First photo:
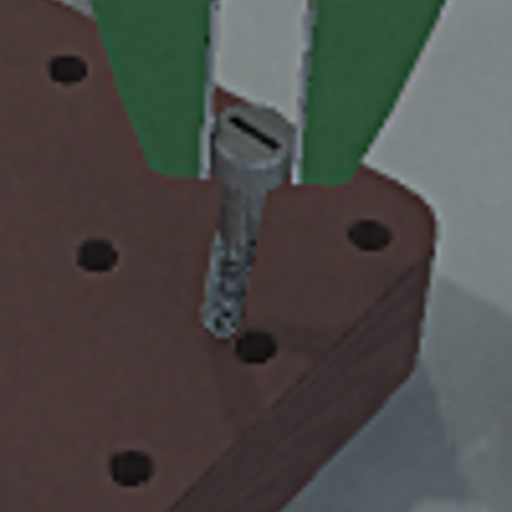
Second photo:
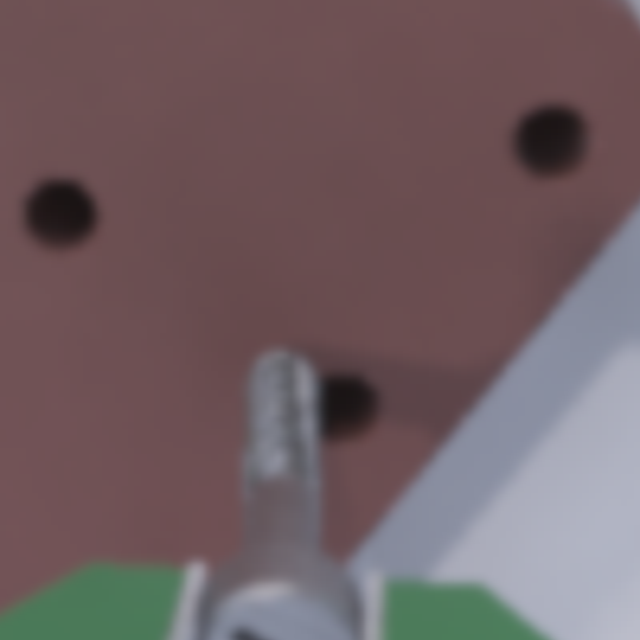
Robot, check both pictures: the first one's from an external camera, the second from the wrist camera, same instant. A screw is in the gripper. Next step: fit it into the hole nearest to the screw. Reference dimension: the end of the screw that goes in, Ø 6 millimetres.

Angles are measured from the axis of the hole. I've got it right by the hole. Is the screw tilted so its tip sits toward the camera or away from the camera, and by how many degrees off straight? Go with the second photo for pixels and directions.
Tip toward the camera, 5°

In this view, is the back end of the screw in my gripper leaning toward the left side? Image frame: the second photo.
No

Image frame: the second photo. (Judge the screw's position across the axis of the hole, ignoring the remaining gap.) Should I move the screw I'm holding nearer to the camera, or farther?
I should move it farther.

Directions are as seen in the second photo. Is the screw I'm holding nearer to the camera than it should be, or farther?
It's nearer than it should be.

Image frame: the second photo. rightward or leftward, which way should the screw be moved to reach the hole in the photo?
rightward

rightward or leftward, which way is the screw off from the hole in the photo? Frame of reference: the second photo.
leftward

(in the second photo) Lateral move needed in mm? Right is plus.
5.5 mm
